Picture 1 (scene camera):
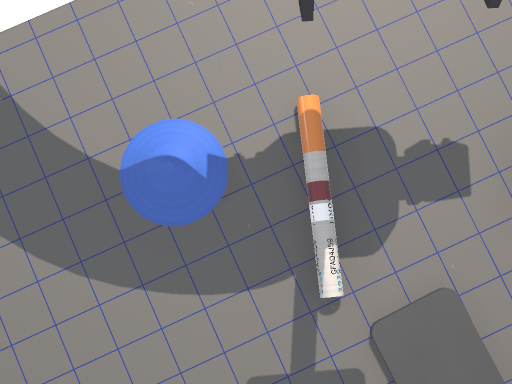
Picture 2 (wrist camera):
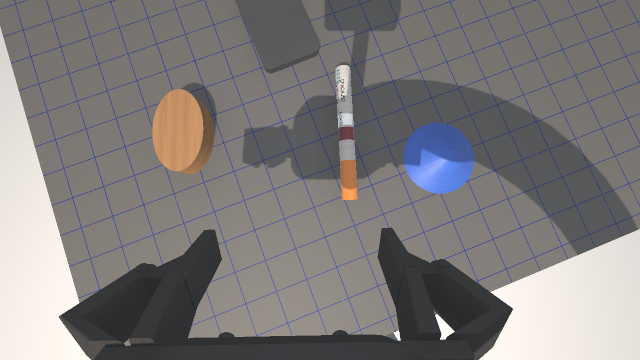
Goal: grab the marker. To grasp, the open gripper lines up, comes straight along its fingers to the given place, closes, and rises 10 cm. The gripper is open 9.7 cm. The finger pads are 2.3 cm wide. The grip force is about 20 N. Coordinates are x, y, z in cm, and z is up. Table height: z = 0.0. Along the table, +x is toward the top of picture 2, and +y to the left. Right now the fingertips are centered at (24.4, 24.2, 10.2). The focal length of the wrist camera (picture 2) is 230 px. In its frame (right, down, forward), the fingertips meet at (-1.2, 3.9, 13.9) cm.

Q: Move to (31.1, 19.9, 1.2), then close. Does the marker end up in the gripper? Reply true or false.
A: true

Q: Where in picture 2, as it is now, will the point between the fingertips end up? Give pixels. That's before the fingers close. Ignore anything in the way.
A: (348, 159)

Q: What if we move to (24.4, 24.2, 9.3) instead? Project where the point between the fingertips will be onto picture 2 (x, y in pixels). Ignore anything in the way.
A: (300, 241)

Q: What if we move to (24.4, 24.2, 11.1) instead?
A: (298, 247)
